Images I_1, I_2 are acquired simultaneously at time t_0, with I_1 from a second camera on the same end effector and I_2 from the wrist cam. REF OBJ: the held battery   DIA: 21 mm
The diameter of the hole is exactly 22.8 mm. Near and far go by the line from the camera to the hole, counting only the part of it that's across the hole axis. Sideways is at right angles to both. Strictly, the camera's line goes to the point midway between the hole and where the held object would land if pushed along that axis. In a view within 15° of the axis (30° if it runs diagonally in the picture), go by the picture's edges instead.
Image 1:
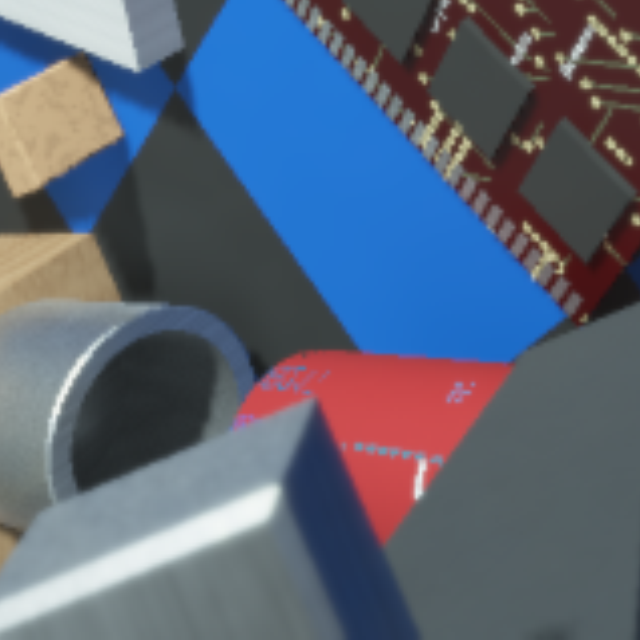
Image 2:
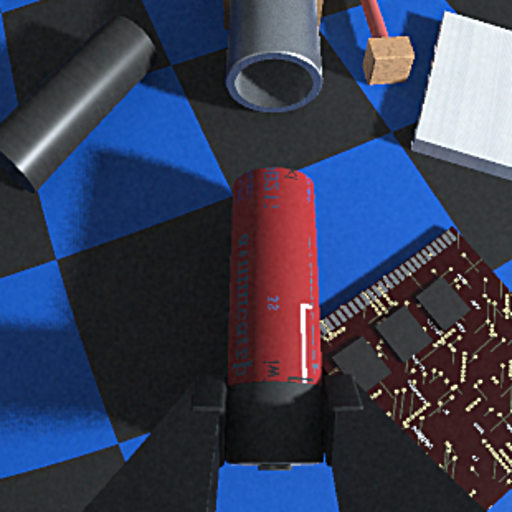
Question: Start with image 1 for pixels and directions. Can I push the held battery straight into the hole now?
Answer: Yes. It's lined up and straight, so guide it straight in.
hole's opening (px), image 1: (159,428)
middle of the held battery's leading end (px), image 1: (306,453)
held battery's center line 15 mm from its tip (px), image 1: (384,466)
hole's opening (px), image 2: (274,84)
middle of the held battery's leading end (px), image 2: (273,186)
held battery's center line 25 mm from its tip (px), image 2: (274,276)
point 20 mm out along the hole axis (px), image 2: (274,141)
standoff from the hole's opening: 34 mm
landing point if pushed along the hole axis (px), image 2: (272,85)
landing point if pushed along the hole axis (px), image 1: (162,429)

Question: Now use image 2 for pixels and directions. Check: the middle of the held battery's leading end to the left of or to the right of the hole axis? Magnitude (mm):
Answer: 0 mm
